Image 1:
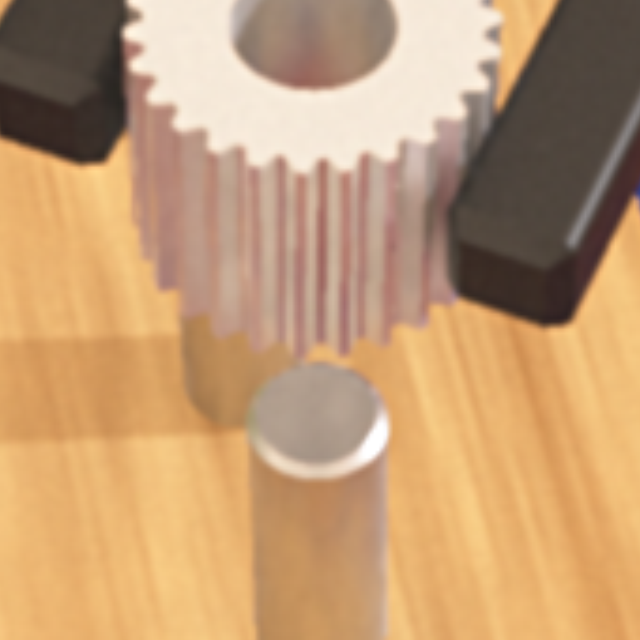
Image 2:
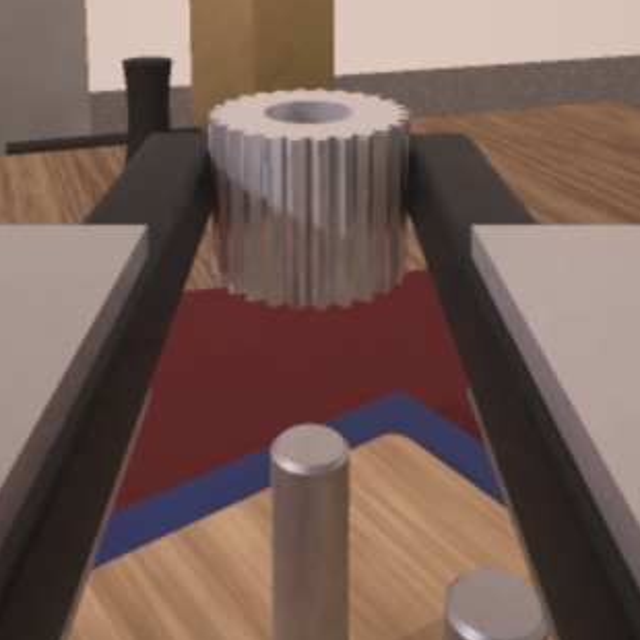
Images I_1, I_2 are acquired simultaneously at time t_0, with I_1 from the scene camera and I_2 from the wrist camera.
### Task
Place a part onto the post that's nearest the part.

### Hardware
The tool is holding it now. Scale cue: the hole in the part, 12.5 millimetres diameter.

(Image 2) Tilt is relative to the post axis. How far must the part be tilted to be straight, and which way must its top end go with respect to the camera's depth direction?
2 degrees, top end away from the camera
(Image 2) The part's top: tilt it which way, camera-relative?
Away from the camera.
